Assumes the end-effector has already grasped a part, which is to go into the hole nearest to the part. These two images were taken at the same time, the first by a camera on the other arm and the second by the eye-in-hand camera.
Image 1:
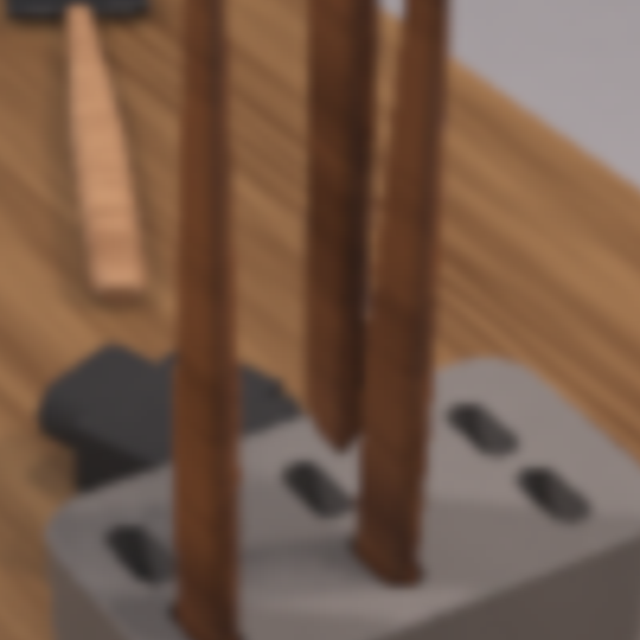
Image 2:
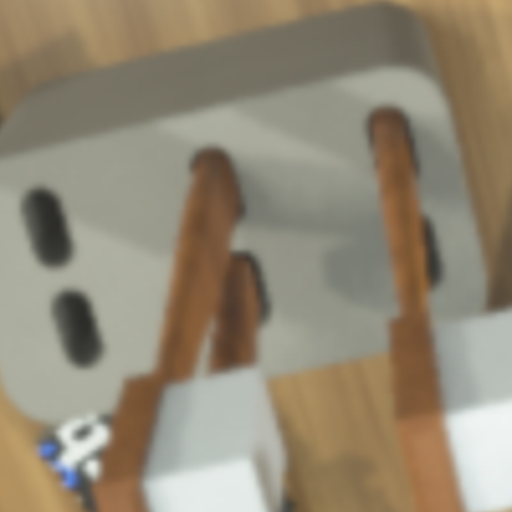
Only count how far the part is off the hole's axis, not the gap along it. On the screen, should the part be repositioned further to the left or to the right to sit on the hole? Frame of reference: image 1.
It should be repositioned further to the left.
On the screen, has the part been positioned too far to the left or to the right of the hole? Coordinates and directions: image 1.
It has been positioned too far to the right.
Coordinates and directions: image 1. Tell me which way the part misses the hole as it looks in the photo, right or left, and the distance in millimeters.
Right, 1.7 millimeters
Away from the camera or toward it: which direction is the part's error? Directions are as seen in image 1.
Toward the camera.
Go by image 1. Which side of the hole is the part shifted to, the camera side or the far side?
The camera side, 4.5 mm.
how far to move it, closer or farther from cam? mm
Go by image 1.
farther, 4.5 mm
